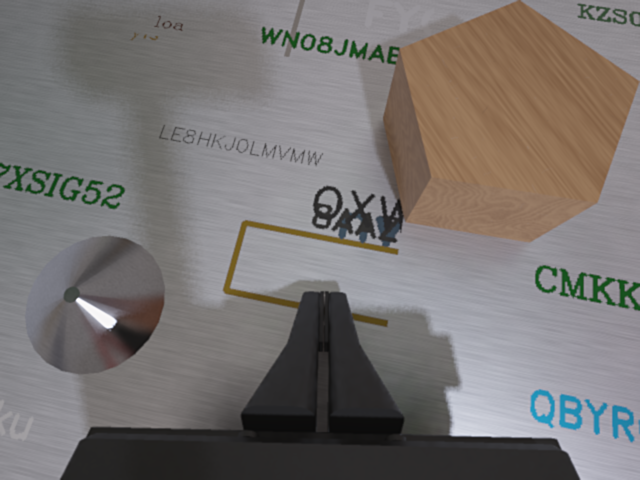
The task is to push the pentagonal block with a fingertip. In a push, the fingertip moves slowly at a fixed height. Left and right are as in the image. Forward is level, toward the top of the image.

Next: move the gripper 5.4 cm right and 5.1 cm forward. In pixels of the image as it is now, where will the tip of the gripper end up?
[453, 173]

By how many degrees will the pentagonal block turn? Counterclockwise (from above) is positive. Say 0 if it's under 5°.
0

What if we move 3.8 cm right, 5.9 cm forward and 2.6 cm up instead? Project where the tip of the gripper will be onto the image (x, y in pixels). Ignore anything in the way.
[429, 118]

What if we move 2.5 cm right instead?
[390, 295]

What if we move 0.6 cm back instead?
[324, 310]

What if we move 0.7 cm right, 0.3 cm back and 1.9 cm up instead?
[346, 293]

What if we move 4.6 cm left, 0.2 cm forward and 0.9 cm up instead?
[194, 285]
